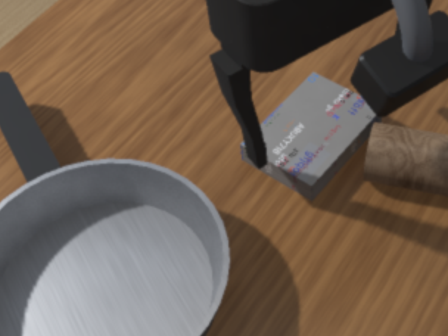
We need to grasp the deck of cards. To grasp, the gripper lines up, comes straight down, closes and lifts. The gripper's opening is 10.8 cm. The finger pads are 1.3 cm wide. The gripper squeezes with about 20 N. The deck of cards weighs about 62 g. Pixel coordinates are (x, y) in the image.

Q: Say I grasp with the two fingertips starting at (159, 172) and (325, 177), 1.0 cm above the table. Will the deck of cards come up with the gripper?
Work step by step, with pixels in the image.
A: Way in: a finger hits the deck of cards at (327, 163).
Answer: No.
